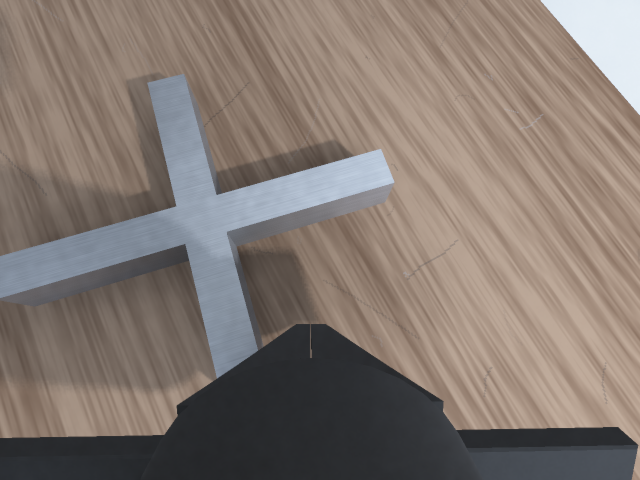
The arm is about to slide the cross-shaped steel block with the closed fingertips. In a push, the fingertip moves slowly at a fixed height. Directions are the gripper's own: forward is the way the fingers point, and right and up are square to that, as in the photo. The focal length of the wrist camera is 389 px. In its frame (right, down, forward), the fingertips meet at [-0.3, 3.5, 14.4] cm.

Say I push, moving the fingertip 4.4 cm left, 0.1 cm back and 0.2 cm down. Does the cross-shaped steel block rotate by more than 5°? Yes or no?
Yes
